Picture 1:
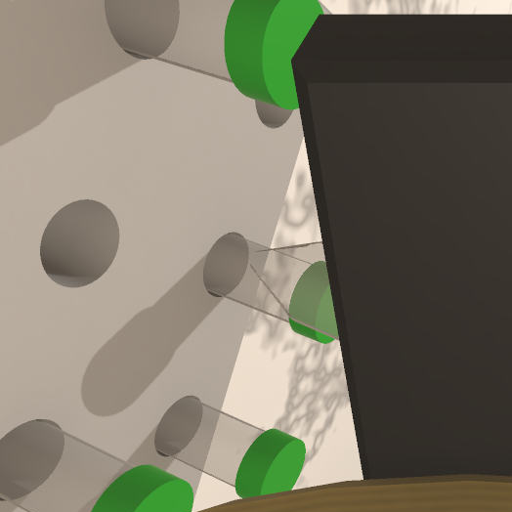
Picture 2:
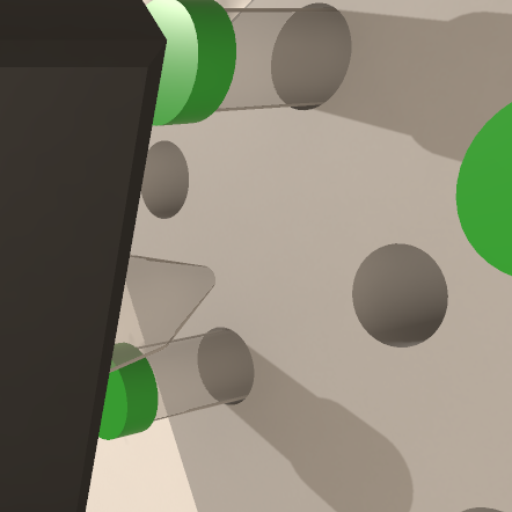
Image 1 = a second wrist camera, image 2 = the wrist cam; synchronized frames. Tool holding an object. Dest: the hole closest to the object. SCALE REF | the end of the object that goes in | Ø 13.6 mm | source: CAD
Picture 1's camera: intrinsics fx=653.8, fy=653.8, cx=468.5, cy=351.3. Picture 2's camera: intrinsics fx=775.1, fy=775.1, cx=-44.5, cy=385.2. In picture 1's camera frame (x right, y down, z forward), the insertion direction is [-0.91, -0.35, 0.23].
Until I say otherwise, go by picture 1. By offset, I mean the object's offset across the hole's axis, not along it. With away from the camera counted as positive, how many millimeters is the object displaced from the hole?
8.0 mm

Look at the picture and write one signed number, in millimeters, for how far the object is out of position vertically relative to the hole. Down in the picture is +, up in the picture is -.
-8.0 mm

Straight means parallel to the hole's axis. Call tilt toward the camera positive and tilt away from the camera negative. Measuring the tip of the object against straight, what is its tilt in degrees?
-10°

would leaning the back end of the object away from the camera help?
yes

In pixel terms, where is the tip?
(257, 260)

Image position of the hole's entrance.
(82, 244)

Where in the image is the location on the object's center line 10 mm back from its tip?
(303, 278)

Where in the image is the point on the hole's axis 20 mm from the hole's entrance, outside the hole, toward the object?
(181, 283)

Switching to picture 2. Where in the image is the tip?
(206, 277)

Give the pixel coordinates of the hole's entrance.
(397, 296)

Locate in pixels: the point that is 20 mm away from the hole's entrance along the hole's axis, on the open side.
(293, 317)

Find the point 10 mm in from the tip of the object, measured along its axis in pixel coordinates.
(152, 299)

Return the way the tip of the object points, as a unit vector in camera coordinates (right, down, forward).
[0.85, -0.35, 0.39]

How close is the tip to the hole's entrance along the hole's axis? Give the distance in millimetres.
25.9 mm

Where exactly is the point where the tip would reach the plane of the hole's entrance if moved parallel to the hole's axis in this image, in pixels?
(339, 255)

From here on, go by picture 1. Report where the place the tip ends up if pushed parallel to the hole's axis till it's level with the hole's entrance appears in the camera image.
(134, 214)
